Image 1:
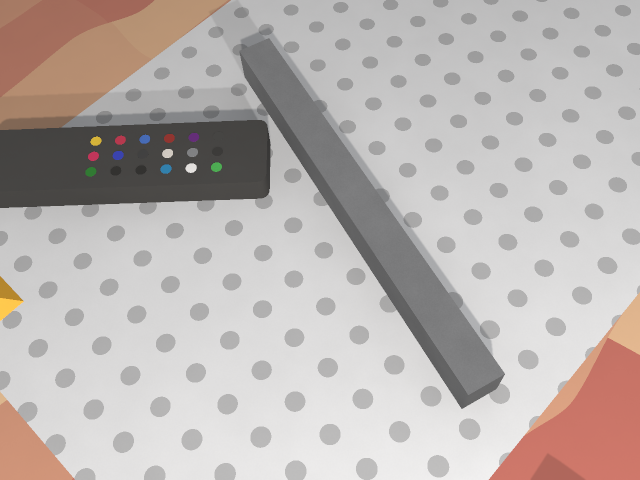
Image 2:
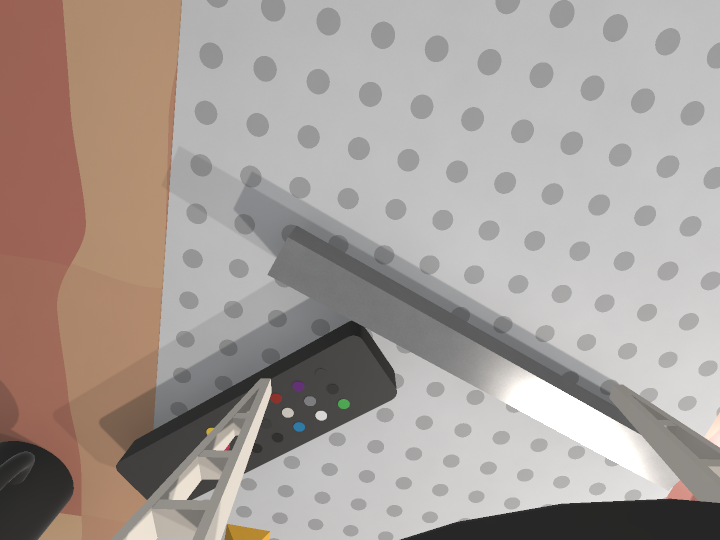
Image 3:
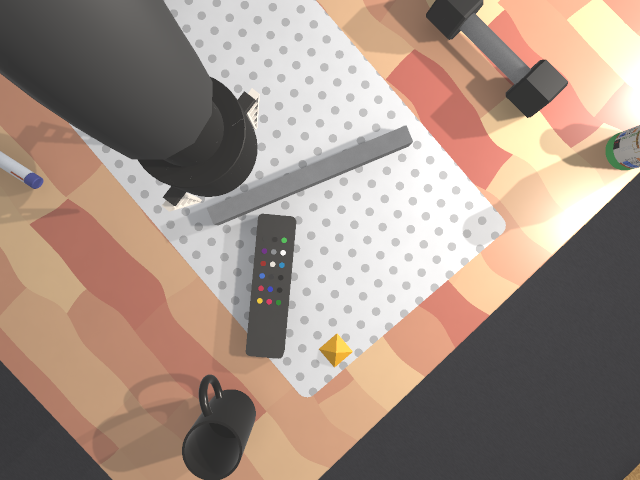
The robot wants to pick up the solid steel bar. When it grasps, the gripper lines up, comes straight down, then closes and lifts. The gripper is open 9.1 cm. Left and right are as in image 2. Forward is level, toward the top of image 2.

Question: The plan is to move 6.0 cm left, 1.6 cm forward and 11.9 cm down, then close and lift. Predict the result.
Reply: A finger catches its edge, and pushes it aside.

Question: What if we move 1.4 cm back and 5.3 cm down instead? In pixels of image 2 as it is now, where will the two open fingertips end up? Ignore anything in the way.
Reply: [302, 338] and [527, 341]
